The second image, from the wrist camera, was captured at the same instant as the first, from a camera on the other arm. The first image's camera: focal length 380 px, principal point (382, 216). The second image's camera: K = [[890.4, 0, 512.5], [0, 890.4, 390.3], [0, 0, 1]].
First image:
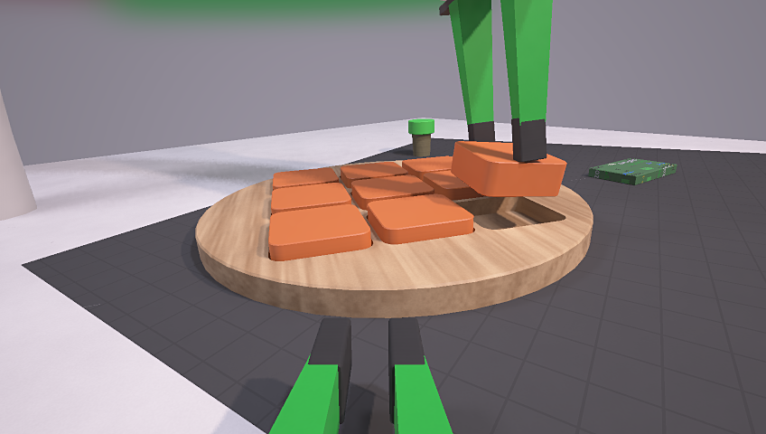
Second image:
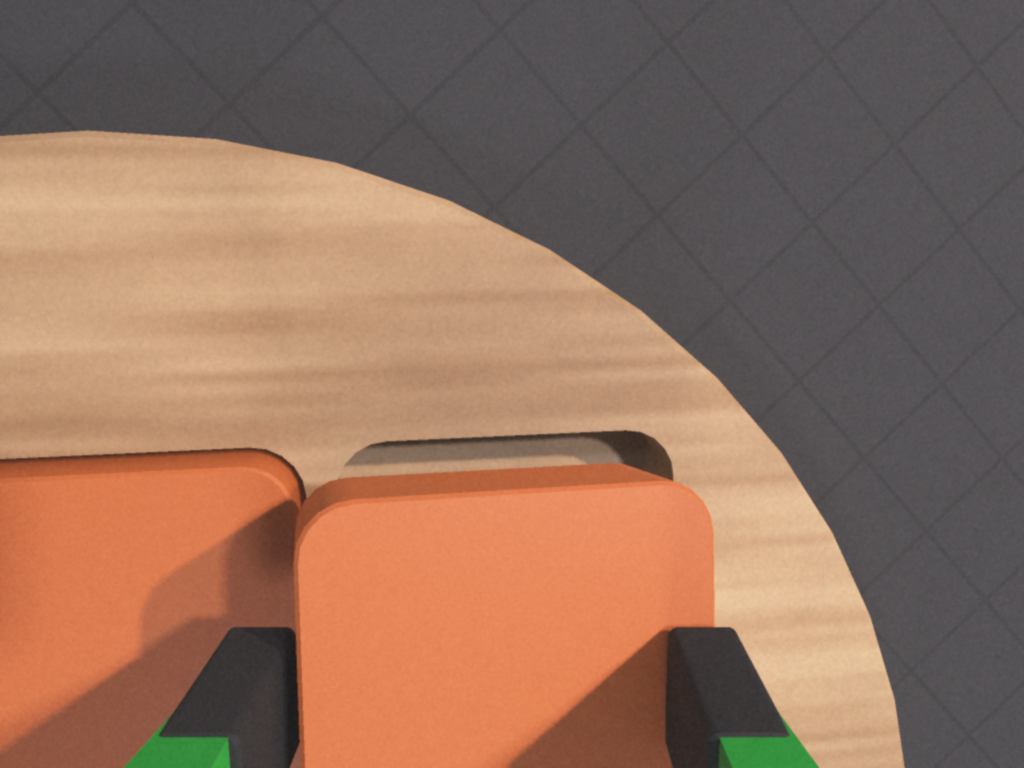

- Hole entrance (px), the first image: (505, 210)
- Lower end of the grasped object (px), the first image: (501, 182)
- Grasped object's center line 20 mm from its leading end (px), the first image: (507, 152)
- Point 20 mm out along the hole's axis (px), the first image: (507, 180)
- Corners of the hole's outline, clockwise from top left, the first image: (448, 203), (518, 194), (572, 218), (487, 231)
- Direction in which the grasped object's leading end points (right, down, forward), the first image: [-0.08, 0.92, 0.39]
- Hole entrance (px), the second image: (511, 599)
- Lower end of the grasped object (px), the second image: (486, 650)
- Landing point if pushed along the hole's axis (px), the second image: (474, 604)
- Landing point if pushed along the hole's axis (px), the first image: (499, 207)
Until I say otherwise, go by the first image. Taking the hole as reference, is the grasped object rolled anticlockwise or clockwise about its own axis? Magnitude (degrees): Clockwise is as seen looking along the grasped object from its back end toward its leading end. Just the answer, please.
Clockwise, 1°
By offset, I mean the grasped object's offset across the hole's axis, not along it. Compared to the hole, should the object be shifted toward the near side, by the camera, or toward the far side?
Toward the near side, 4.9 mm.
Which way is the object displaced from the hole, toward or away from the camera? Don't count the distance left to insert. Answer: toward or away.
away
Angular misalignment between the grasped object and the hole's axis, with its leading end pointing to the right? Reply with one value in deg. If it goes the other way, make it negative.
-8
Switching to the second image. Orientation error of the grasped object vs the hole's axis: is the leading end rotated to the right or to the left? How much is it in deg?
Left, 6°
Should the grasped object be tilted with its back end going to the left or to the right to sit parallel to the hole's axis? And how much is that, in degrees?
Left, 6°
